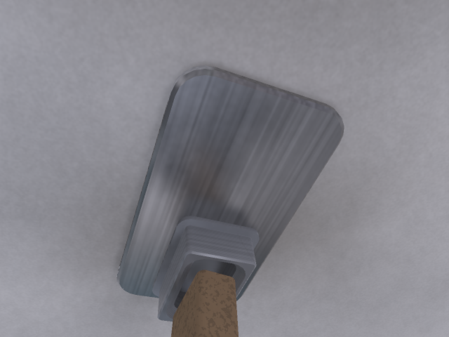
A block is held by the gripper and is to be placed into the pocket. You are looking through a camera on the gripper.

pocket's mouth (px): (204, 294)
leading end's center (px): (203, 297)
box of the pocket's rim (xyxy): [171, 263, 240, 320]
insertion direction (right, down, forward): [-0.08, -0.58, 0.81]

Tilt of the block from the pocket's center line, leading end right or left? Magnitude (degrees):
right, 3 deg

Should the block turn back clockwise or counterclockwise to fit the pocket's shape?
counterclockwise

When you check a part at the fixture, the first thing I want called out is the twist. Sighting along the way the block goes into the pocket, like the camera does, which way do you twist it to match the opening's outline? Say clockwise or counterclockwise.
counterclockwise

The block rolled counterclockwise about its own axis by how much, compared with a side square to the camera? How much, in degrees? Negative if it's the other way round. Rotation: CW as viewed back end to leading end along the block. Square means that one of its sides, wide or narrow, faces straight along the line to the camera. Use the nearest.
-20

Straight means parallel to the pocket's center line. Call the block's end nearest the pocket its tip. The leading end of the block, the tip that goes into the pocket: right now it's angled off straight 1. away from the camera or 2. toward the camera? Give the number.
1

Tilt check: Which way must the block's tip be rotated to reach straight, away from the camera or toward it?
The tip must be rotated 4° toward the camera.

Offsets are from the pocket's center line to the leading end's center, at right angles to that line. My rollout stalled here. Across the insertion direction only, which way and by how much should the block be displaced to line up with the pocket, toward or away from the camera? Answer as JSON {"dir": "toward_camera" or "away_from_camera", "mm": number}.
{"dir": "away_from_camera", "mm": 2.9}

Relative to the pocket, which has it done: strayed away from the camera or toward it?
toward
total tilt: 5 deg
